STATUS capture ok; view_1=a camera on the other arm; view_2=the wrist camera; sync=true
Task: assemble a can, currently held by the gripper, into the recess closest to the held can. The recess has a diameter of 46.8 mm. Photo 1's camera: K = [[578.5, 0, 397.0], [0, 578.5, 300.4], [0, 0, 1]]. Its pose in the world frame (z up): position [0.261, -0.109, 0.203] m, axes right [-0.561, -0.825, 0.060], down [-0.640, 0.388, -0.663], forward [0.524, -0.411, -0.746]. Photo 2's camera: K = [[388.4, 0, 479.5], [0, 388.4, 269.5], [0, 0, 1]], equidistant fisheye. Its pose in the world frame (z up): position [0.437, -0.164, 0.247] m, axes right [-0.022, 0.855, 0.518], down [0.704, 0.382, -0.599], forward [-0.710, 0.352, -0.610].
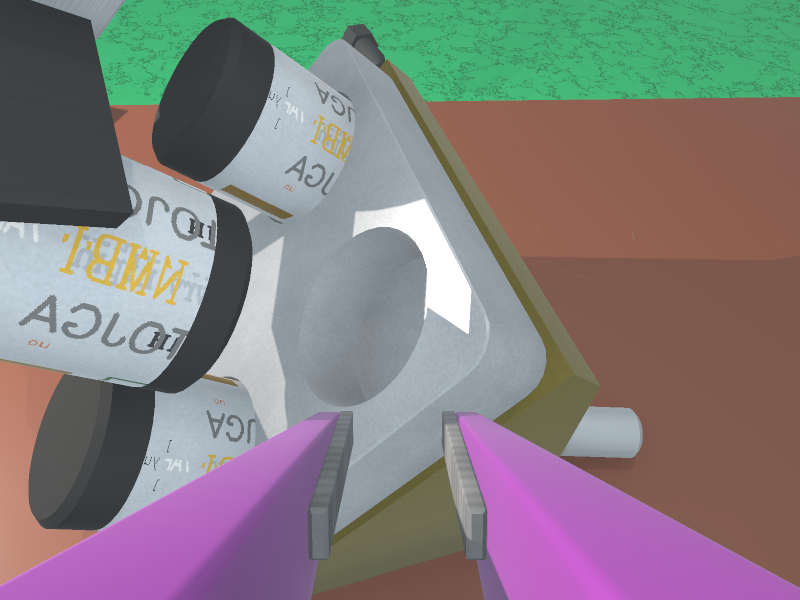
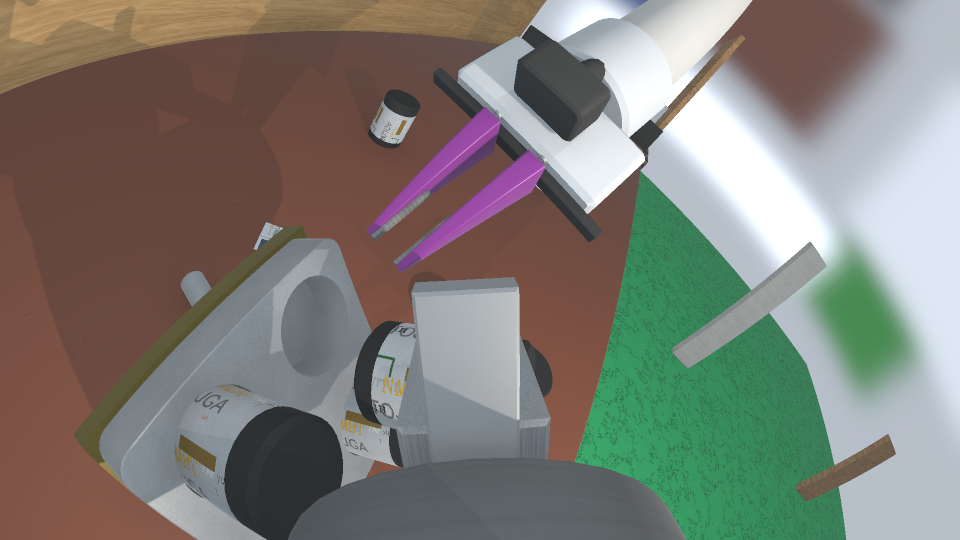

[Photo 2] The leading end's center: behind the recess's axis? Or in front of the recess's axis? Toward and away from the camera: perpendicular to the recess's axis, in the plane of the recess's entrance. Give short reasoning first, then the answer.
Photo 2: leading end at (381, 371), recess at (317, 326)
Photo 1: leading end at (203, 298), recess at (357, 313)
Let g be the gap along the axis, d the offset away from photo 2's camera, and s the offset downward in photo 2
s ≈ 14.6 mm
In photo 2 it looks 29.7 mm out along the axis: 0.75 g + 0.66 d - 0.03 s = 29.7
In photo 1 it looks 9.6 mm across the axis (down is positive): 1.0 d + 0.06 s = 9.6
Solving: g = 32.5 mm, d = 8.7 mm
Final answer: Behind
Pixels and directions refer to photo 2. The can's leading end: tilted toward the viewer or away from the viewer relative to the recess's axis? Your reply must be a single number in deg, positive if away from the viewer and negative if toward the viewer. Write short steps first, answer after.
If it were straight, the can would be seen about 59° from end-on
It's seen about 60° from end-on
Its rear end leans 60 - 59 = 1° away from the viewer, so its leading end points toward the viewer
Final answer: -1
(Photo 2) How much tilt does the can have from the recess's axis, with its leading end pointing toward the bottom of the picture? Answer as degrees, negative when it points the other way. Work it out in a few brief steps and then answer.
Leading end at (381, 371)
10 mm back along its center line: (401, 375)
If it were straight, that would be at (401, 374)
The difference has a component of 0.9 px toward the bottom of the picture
At about 2.35 px/mm, that's 0.9 / 2.35 = 0.4 mm
Its rear end leans asin(0.4 / 10) = 2° that way, so its leading end points toward the top of the picture
Final answer: -2
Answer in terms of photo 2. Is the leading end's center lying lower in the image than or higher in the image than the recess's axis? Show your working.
Leading end at (381, 371), recess at (317, 326)
Gap along the axis ≈ 32.5 mm
Pushed straight in, it lands at (324, 359)
Its miss has a component of 31.2 px toward the bottom of the picture
Scale that way ≈ 2.14 px/mm
Offset = 31.2 / 2.14 = 14.6 mm
Final answer: Lower
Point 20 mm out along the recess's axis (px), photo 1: (293, 288)
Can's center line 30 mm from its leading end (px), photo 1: (62, 253)
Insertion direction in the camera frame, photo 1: [0.68, 0.30, 0.67]
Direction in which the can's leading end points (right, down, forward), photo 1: [0.71, 0.29, 0.64]
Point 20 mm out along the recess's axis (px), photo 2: (351, 331)
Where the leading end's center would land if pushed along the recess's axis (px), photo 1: (313, 335)
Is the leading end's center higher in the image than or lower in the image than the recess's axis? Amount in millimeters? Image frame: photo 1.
Lower, 9.0 mm
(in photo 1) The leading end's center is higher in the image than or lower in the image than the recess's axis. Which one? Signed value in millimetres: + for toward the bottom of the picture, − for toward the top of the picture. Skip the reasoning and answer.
9.0
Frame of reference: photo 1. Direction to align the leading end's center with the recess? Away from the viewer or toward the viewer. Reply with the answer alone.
Toward
